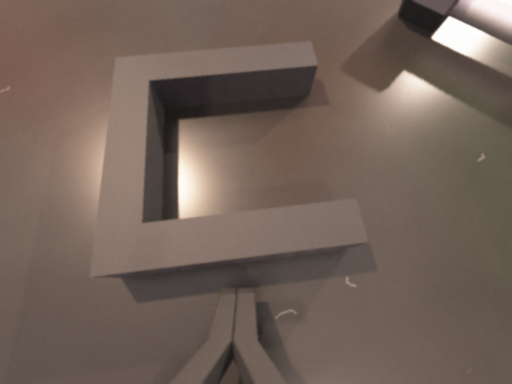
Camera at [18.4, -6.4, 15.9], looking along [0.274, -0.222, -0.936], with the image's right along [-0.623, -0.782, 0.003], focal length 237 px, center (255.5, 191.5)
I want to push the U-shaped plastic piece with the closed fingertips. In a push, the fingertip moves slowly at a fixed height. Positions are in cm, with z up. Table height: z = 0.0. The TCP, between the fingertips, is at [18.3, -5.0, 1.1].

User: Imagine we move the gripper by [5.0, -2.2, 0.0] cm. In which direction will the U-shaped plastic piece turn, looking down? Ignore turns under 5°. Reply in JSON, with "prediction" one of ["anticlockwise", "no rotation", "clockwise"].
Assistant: {"prediction": "no rotation"}

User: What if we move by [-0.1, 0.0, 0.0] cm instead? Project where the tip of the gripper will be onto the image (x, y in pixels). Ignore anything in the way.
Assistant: [238, 300]

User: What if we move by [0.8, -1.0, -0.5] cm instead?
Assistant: [242, 275]

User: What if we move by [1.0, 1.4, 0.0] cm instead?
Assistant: [207, 300]
